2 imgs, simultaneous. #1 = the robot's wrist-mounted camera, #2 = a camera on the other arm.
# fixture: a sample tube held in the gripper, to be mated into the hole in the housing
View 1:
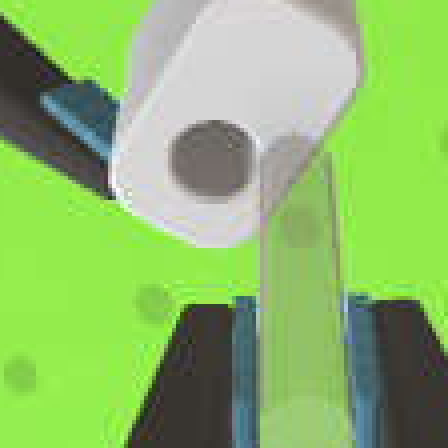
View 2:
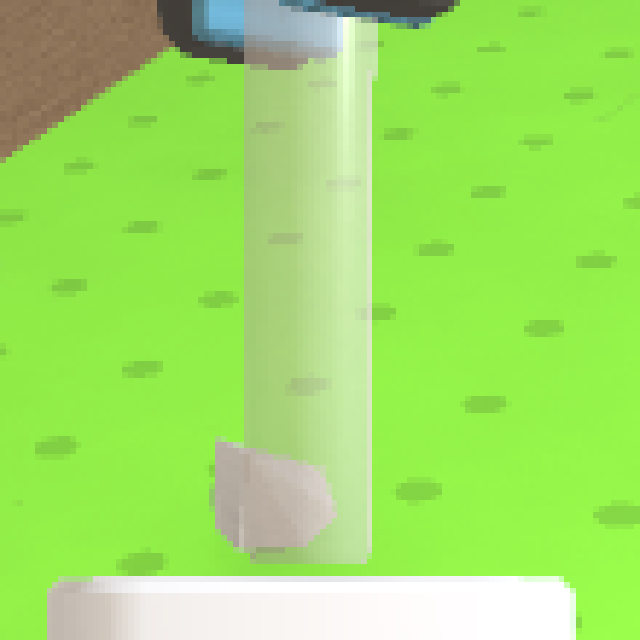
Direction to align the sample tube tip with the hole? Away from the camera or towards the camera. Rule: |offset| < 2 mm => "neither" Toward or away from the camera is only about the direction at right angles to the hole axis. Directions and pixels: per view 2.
towards

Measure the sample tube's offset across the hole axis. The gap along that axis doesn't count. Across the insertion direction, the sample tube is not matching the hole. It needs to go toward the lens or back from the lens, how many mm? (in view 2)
Toward the lens, 7.2 mm.

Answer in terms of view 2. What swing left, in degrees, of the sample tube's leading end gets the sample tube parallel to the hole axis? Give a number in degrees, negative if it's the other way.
0.0
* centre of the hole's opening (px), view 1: (216, 161)
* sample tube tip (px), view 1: (295, 164)
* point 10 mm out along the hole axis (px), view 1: (213, 207)
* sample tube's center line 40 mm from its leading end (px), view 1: (304, 385)
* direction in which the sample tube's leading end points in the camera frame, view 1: [-0.05, -0.57, 0.82]
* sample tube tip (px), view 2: (308, 564)
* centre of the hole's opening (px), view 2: (385, 578)
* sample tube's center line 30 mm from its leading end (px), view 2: (309, 88)
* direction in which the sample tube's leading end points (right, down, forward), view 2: [0.00, 0.99, 0.13]
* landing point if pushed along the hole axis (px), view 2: (308, 577)
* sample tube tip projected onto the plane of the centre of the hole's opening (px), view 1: (295, 160)
